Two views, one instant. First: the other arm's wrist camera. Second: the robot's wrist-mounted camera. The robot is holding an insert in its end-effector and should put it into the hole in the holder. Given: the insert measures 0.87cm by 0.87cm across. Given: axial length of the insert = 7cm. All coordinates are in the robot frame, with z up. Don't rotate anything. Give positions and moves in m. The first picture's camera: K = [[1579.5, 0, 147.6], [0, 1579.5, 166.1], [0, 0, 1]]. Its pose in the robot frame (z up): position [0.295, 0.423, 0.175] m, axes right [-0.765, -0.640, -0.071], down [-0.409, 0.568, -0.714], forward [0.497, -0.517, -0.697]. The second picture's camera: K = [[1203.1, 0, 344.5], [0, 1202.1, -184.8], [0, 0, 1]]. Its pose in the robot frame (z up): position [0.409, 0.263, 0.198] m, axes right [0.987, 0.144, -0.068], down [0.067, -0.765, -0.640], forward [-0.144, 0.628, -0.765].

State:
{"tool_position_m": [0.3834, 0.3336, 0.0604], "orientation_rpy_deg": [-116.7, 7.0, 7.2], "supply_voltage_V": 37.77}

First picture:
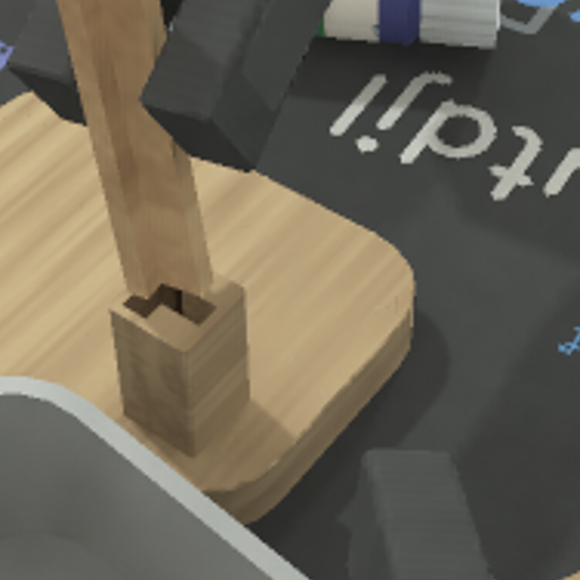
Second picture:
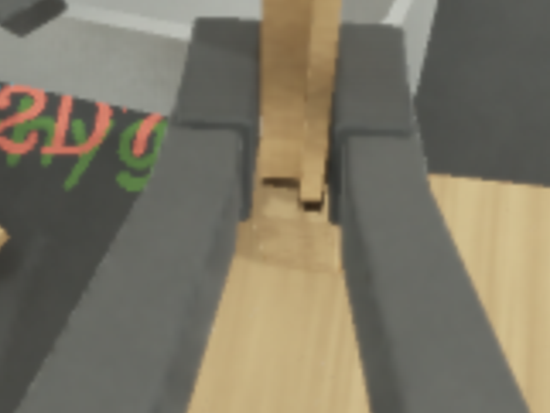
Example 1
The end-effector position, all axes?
[0.3834, 0.3336, 0.0604]

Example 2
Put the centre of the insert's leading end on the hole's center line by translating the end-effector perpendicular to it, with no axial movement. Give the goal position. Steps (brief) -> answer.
Now at [0.3834, 0.3336, 0.0604]
Move by [0.0001, 0.0002, 0.0000]
x: 0.3834 + 0.0001 = 0.3835
y: 0.3336 + 0.0002 = 0.3338
z: 0.0604 + 0.0000 = 0.0604
So: [0.3835, 0.3338, 0.0604]
